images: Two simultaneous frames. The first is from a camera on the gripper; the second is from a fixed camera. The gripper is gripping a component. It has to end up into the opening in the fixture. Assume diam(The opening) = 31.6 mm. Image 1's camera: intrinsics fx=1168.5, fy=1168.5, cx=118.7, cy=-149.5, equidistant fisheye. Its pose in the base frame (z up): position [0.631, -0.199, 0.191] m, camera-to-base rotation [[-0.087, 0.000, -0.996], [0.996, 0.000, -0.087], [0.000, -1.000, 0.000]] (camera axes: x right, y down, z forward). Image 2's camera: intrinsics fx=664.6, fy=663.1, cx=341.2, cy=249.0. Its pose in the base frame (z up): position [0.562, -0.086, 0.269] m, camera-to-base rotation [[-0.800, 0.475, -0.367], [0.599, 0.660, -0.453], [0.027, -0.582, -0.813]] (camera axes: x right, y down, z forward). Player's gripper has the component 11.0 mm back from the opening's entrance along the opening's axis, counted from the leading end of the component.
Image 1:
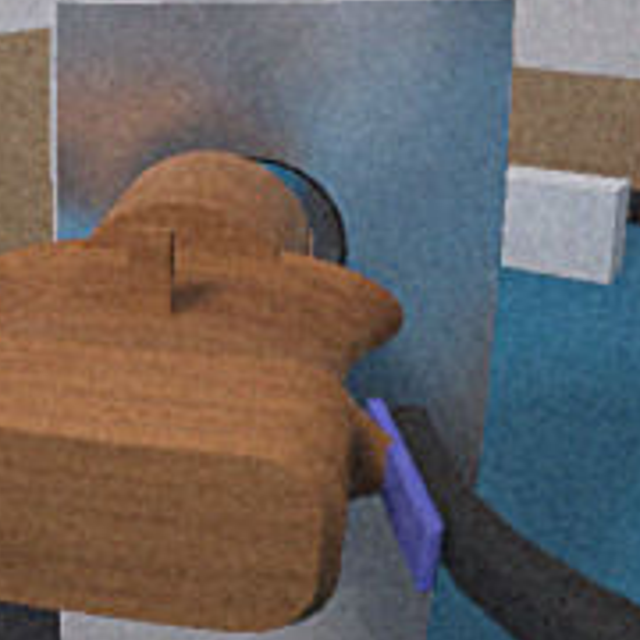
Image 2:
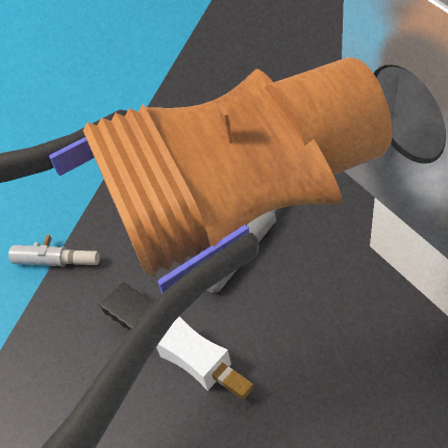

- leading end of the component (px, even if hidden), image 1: [211, 245]
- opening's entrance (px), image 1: [245, 256]
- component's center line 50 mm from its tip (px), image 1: [138, 394]
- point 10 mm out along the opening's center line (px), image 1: [251, 277]
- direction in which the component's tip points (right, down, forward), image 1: [0.23, -0.02, 0.97]
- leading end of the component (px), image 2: [367, 106]
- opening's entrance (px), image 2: [405, 115]
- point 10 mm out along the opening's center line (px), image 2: [382, 130]
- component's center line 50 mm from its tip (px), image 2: [211, 163]
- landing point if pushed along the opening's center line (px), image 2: [393, 90]
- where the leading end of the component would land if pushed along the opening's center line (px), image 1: [206, 223]

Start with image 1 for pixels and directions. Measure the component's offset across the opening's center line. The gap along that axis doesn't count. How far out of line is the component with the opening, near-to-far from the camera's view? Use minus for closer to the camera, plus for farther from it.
-7.3 mm

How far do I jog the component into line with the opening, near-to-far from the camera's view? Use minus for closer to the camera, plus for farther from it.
+7.3 mm

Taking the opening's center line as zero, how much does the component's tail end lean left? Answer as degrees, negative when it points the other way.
13

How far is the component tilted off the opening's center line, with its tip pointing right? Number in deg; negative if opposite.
13
